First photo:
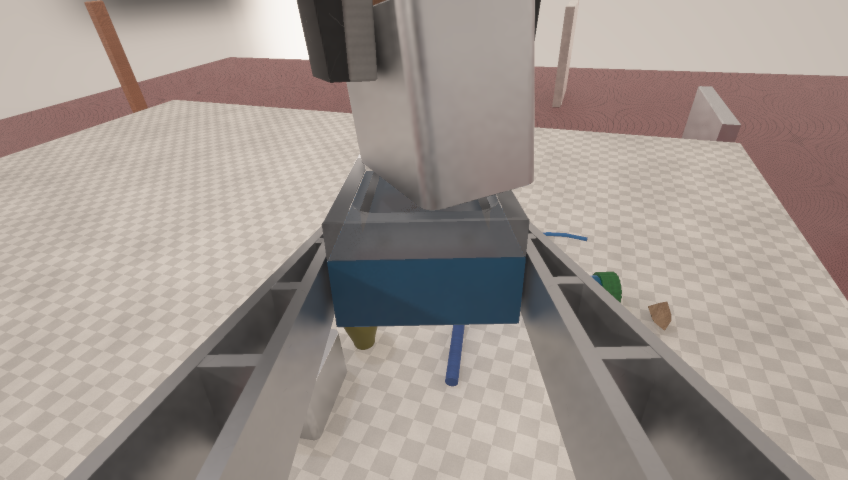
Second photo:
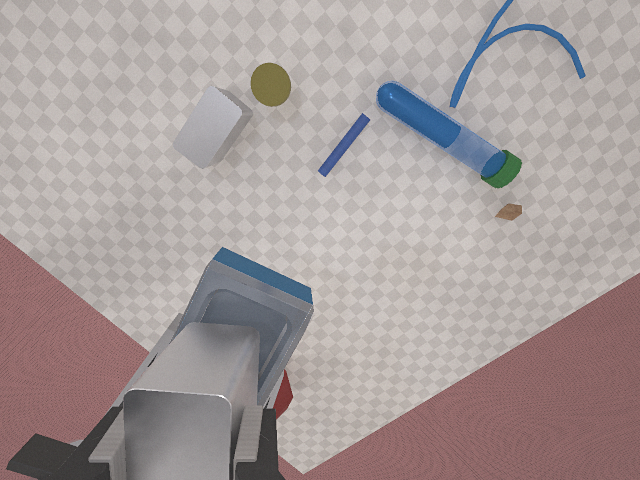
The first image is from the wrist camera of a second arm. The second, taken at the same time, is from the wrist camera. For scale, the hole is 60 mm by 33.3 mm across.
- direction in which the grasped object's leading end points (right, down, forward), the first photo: [0.12, 0.89, 0.45]
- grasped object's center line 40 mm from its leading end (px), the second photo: (179, 475)
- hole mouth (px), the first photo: (424, 172)
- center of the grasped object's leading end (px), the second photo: (221, 387)
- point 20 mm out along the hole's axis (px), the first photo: (423, 104)
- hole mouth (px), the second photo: (223, 366)
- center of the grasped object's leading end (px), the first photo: (435, 169)
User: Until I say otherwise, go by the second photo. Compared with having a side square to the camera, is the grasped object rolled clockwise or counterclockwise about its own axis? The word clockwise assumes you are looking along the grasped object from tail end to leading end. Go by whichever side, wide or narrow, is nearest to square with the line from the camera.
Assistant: counterclockwise
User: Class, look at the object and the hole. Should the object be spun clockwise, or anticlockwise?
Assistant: clockwise
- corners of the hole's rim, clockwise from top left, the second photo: (215, 288), (291, 322), (230, 434), (157, 408)
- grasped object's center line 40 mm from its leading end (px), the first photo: (417, 10)
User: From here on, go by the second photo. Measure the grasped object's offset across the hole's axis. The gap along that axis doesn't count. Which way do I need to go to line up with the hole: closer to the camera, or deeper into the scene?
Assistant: Closer to the camera.
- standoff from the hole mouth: 3 mm
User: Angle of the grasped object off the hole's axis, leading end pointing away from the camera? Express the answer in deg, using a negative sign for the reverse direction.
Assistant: 1
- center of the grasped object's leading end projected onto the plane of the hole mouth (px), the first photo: (435, 179)
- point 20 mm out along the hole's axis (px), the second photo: (211, 400)
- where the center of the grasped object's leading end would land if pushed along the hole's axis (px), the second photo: (222, 382)
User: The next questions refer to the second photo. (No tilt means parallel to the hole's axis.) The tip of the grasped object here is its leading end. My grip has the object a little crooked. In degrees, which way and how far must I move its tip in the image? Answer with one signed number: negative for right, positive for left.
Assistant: 6°
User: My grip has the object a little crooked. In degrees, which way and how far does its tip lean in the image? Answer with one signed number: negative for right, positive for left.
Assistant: -6°
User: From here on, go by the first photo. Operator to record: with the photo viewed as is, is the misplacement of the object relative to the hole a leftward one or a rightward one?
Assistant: Rightward
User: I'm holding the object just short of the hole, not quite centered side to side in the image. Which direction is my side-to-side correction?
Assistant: Leftward.
